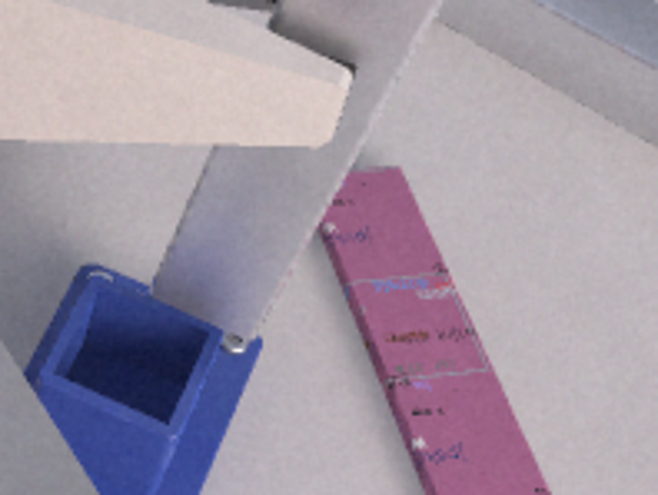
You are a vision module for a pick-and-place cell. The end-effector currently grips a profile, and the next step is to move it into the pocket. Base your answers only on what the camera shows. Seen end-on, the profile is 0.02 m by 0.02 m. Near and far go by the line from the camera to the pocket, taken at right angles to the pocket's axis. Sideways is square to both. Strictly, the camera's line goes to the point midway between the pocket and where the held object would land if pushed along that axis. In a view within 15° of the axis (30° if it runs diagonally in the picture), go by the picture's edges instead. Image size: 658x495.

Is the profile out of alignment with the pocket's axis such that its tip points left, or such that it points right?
Left
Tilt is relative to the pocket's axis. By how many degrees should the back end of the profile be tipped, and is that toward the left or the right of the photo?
4°, toward the left.
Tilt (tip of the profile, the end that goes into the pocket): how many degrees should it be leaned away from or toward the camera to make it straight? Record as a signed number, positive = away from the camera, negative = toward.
7°
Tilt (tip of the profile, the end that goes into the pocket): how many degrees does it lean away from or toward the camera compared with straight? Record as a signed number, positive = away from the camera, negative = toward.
-7°
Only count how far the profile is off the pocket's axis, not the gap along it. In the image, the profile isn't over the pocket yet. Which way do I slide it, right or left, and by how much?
Left, 9 mm
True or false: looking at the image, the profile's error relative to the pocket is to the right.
True
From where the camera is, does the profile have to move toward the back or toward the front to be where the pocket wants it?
front
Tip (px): [215, 281]
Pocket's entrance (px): [132, 352]
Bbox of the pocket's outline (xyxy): [53, 285, 210, 425]
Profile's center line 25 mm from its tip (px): [263, 185]
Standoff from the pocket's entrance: 7 mm
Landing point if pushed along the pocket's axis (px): [207, 302]
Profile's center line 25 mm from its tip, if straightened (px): [249, 195]
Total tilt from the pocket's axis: 8 deg
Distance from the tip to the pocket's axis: 19 mm
